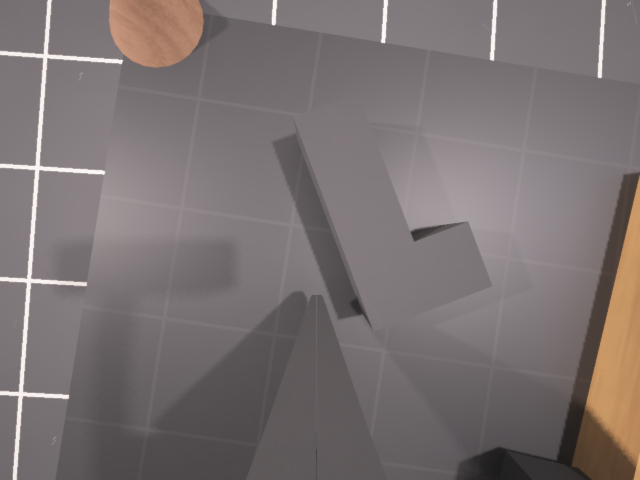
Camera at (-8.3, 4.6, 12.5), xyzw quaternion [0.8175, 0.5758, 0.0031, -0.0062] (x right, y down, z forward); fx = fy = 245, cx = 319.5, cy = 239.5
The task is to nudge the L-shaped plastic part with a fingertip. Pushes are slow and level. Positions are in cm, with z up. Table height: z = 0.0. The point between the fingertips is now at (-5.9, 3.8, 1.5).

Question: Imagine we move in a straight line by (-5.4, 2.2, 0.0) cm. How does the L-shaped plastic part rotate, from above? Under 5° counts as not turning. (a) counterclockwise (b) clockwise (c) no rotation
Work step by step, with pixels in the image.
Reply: The push goes from (316, 298) to (323, 169).
In the image, it goes mostly up.
The center of mass is at (376, 224).
The push's line passes left of the center of mass.
Pushing up, left of the center of mass, turns it clockwise.
Answer: b
